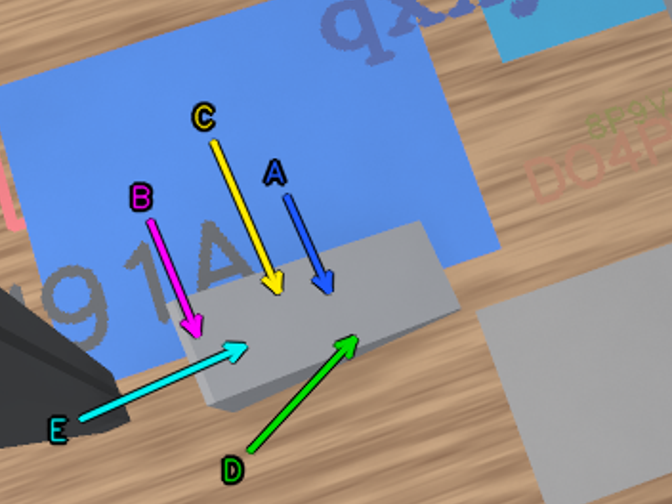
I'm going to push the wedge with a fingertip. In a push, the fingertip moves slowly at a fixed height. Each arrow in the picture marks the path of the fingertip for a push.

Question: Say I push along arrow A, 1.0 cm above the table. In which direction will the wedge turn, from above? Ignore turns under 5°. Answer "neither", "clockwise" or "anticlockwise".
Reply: clockwise
